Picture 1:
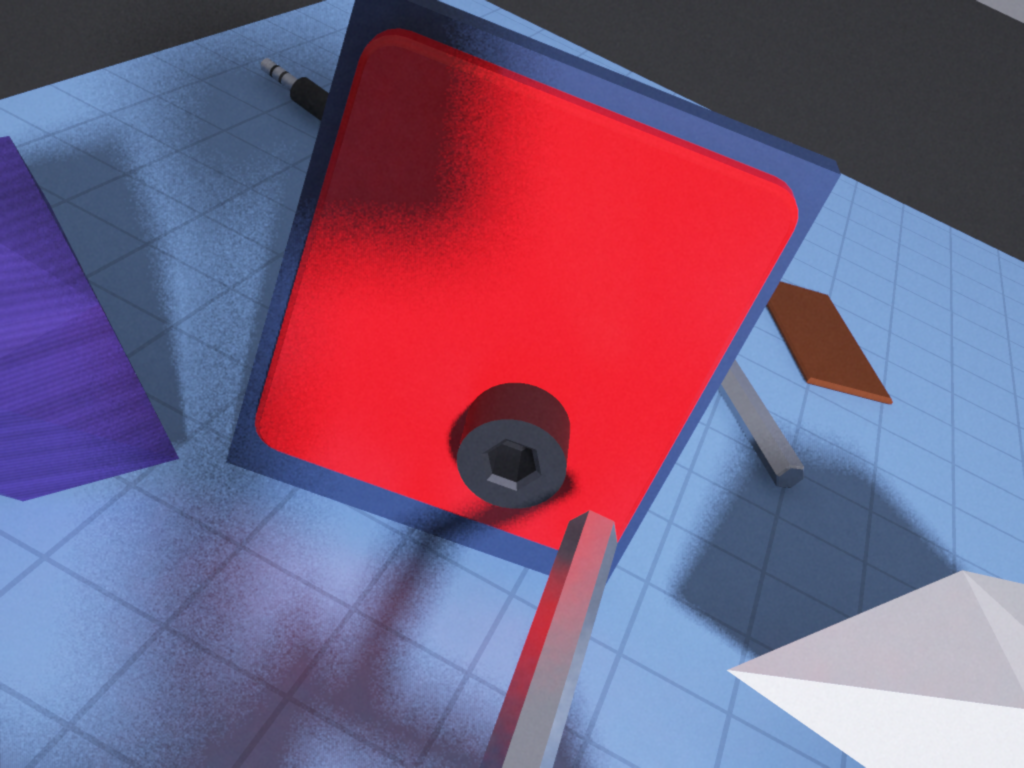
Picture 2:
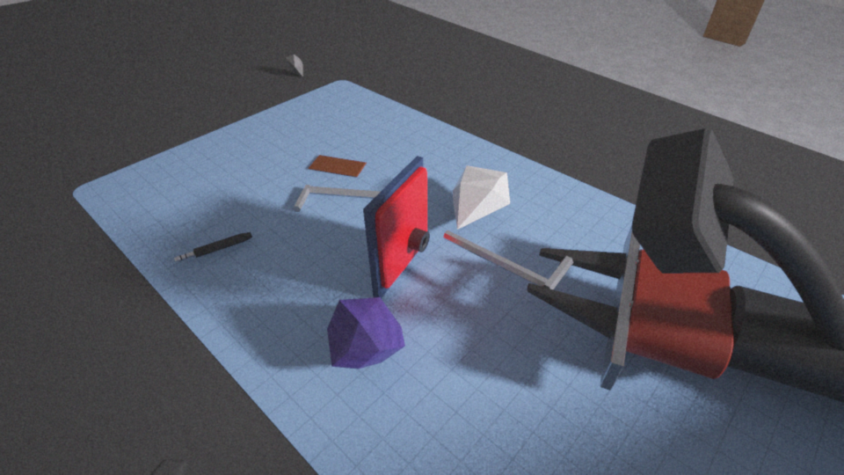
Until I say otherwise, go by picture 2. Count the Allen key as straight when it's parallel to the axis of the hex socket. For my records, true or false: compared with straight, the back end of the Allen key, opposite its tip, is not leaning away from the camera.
True
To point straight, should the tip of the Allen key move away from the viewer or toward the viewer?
toward
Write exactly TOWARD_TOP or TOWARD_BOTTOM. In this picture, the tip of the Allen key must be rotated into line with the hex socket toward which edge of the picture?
TOWARD_BOTTOM
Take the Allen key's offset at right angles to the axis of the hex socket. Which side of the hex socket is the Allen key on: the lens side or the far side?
the far side
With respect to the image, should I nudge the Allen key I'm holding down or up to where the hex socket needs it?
down
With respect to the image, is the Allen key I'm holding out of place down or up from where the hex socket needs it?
up
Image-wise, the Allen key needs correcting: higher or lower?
Lower
